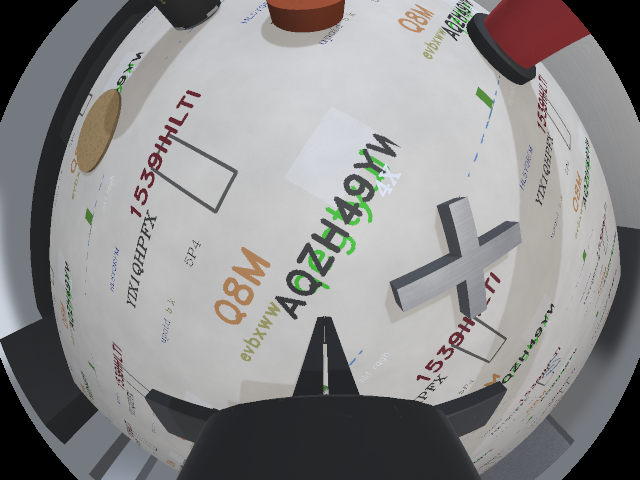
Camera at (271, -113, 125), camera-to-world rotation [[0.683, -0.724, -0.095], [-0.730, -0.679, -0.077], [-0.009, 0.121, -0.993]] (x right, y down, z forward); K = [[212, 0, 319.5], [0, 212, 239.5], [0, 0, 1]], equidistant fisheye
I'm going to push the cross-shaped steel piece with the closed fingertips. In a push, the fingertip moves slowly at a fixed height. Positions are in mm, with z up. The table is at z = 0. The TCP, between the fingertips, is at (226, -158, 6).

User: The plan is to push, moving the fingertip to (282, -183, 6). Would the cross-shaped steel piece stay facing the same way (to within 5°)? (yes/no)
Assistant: yes
